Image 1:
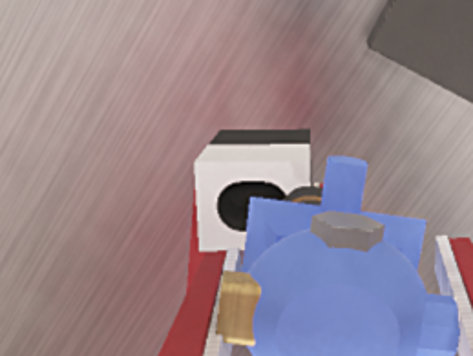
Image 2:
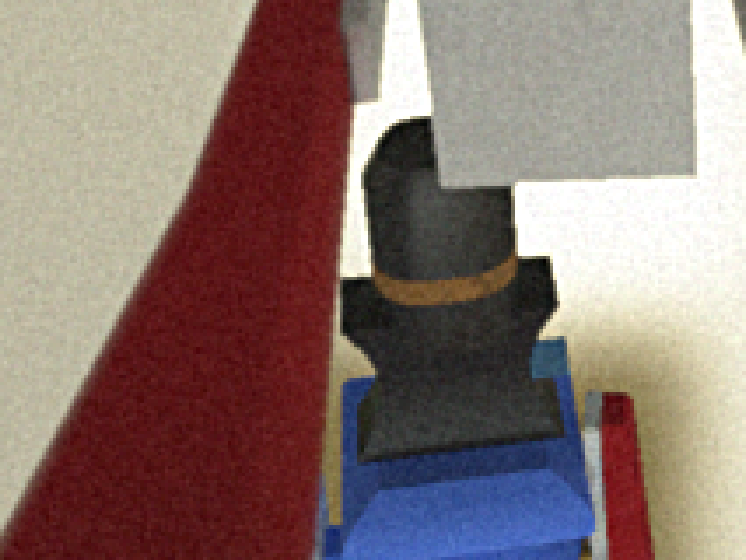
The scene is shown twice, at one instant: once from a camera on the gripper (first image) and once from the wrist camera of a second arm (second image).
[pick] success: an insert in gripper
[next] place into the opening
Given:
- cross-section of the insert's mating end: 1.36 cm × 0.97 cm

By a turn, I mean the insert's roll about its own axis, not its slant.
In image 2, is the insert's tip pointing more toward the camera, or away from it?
Toward
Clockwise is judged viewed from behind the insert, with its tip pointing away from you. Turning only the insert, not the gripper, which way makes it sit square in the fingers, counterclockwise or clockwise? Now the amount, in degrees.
11° counterclockwise
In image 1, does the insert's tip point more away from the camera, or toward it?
Away
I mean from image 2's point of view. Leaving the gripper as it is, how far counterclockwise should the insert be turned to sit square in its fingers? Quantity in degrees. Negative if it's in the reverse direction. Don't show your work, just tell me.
-11
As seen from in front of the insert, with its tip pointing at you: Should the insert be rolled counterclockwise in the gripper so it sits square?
No
